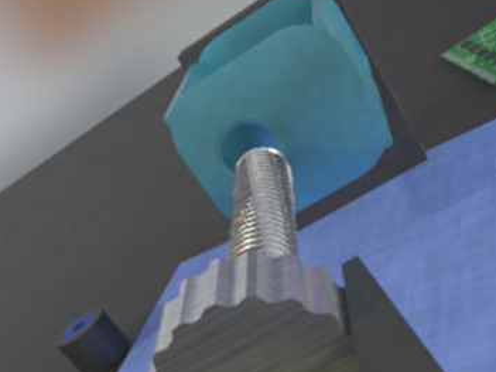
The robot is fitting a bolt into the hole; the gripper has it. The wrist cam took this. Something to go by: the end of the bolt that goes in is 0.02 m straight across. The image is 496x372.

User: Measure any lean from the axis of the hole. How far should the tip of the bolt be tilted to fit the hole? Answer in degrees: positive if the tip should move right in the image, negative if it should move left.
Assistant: +2.6°
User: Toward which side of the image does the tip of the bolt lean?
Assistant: Left
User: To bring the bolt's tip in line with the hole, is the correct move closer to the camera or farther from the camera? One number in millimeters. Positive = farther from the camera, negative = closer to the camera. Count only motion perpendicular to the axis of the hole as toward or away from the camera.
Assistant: -4.6
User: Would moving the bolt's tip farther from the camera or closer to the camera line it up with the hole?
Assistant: Closer
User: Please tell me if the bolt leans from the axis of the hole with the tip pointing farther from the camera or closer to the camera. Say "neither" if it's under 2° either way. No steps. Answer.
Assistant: neither
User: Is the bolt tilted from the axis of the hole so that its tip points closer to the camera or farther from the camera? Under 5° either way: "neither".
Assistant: neither
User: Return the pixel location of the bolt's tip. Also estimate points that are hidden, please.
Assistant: (263, 173)
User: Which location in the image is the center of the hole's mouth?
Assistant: (249, 152)
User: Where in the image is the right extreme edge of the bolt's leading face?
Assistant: (288, 177)
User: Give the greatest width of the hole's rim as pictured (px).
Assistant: 58 px
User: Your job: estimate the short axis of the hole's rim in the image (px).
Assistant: 55 px
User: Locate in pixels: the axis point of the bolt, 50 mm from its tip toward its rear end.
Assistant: (263, 235)
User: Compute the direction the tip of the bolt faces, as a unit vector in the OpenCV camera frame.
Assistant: [0.00, -0.51, 0.86]
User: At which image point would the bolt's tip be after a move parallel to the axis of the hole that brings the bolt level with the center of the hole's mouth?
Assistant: (264, 167)
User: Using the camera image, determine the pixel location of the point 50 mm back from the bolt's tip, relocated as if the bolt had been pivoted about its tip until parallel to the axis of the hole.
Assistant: (255, 235)
